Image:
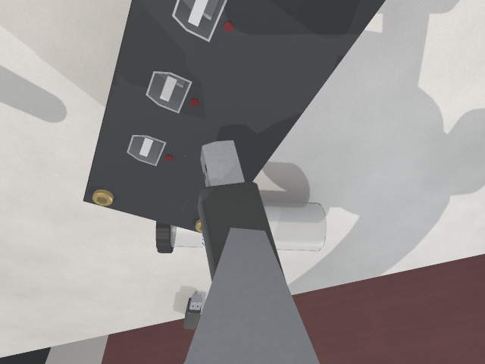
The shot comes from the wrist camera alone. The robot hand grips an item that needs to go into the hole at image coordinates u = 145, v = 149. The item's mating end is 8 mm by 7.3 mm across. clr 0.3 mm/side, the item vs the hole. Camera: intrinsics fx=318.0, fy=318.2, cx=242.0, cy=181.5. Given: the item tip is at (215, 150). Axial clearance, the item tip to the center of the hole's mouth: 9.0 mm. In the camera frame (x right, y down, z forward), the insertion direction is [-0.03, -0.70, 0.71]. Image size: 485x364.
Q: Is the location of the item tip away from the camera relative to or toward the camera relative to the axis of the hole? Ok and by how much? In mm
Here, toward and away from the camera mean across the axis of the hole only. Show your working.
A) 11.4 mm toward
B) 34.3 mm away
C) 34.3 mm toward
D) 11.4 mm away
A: Leading end at (215, 150), hole at (145, 149)
Gap along the axis ≈ 9.0 mm
Pushed straight in, it lands at (216, 129)
Its miss has a component of 33.9 px toward the camera
Scale that way ≈ 2.97 px/mm
Offset = 33.9 / 2.97 = 11.4 mm
Final answer: A

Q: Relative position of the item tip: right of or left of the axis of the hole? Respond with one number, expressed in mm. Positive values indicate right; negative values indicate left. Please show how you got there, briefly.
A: Leading end at (215, 150), hole at (145, 149)
Gap along the axis ≈ 9.0 mm
Pushed straight in, it lands at (216, 129)
Its miss has a component of 66.6 px right
Scale that way ≈ 3.82 px/mm
Offset = 66.6 / 3.82 = 17.4 mm
Final answer: +17.4

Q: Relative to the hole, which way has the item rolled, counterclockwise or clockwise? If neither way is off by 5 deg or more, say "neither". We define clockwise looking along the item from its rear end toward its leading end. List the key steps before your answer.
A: Across its leading end, its midline runs from (200, 151) to (230, 149)
Matched to the hole, that would run from (202, 149) to (229, 152)
So it's rolled about 19° counterclockwise
Final answer: counterclockwise

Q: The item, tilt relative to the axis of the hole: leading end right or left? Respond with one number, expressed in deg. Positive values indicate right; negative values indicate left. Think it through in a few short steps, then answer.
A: Leading end at (215, 150)
10 mm back along its center line: (224, 186)
If it were straight, that would be at (214, 179)
The difference has a component of 12.4 px right
At about 4.45 px/mm, that's 12.4 / 4.45 = 2.8 mm
Its rear end leans asin(2.8 / 10) = 16° that way, so its leading end points left
Final answer: -16

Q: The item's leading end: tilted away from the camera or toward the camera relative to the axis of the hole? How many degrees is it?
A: toward, 14 deg
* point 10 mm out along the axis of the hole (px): (138, 174)
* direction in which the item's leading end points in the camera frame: [-0.23, -0.86, 0.45]
